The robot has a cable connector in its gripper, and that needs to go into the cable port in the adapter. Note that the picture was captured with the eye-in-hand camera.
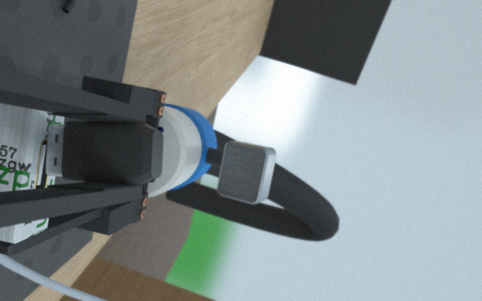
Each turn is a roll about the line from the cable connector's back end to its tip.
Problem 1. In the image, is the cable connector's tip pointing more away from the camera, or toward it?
away
